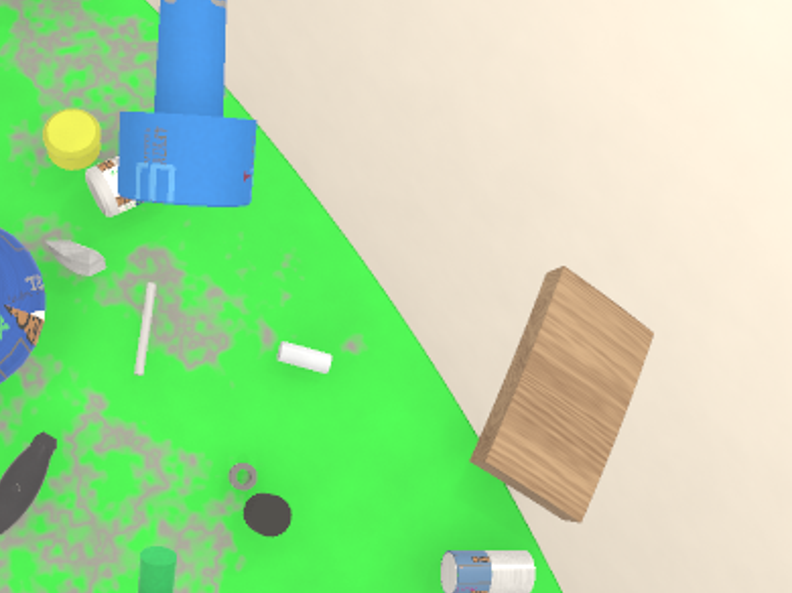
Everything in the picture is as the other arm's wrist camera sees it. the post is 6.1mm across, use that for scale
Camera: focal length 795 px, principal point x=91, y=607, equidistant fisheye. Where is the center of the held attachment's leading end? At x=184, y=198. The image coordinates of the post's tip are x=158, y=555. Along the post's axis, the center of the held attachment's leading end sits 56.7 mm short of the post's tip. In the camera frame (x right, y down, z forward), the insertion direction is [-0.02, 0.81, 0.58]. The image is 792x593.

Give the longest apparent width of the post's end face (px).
37 px
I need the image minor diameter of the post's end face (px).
19 px
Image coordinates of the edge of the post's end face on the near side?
x=157, y=565
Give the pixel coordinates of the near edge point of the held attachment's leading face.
x=183, y=205
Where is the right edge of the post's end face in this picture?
x=177, y=557
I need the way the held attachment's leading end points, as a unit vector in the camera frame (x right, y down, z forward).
[-0.02, 0.81, 0.58]
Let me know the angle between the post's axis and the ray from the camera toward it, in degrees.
58.4°
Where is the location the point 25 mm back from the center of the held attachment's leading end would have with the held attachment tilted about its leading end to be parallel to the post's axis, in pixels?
x=193, y=19
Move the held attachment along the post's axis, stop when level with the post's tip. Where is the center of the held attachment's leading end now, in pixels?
x=159, y=555
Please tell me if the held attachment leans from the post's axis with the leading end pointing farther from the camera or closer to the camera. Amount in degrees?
farther, 0.3°
